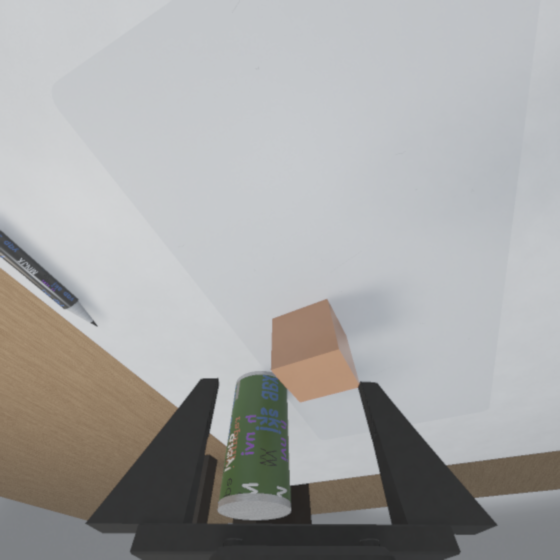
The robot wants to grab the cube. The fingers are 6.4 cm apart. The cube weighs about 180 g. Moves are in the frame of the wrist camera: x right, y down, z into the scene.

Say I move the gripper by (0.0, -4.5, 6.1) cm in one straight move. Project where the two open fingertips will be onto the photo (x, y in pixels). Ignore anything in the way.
(239, 280) and (331, 283)

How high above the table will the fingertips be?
4.0 cm

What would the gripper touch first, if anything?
Nothing

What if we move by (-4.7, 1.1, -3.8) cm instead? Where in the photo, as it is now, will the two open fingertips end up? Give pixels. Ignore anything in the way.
(32, 467) and (244, 470)

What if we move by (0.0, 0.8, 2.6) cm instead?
(230, 377) and (344, 379)

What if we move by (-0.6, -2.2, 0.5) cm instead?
(209, 329) and (343, 333)

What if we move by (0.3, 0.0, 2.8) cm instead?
(236, 360) and (349, 363)

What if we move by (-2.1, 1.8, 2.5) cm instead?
(191, 395) and (307, 397)

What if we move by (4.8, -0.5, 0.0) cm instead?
(325, 370) and (463, 374)

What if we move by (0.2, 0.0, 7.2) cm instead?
(244, 341) and (330, 344)

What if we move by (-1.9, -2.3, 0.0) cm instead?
(176, 331) and (316, 335)
